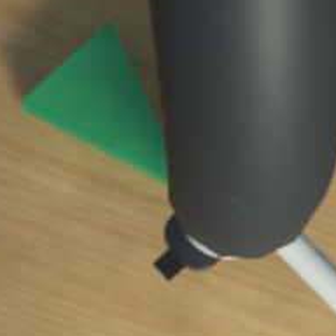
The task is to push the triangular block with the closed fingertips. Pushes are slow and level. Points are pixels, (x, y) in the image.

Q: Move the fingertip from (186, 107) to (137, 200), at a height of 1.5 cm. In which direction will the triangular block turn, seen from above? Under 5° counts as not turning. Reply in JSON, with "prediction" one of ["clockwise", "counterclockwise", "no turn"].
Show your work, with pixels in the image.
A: In the image, it goes mostly down.
The center of mass is at (106, 107).
The push's line passes right of the center of mass.
Pushing down, right of the center of mass, turns it clockwise.
Answer: {"prediction": "clockwise"}
